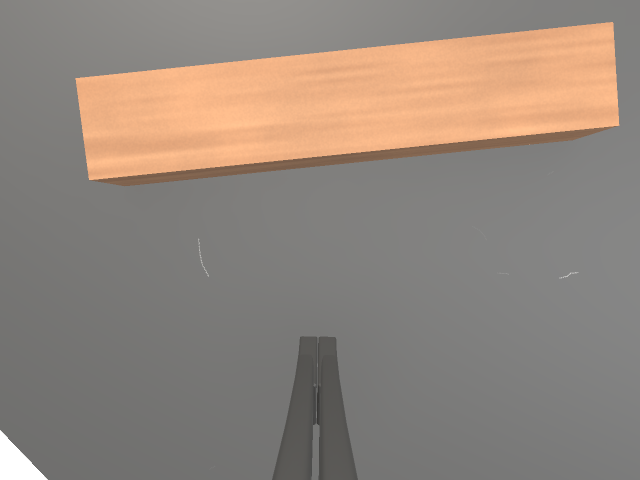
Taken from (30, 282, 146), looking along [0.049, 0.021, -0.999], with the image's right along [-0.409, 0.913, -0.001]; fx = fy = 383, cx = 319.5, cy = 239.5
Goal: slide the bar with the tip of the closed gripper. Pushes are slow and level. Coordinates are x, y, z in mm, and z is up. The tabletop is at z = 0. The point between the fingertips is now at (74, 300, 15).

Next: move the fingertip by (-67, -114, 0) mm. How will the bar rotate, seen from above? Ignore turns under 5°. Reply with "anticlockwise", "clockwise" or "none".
clockwise

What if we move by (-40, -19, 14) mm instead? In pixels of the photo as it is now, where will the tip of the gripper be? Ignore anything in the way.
(315, 229)

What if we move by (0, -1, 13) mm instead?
(315, 369)

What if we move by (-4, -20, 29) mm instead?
(255, 349)

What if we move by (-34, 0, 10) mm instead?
(361, 270)
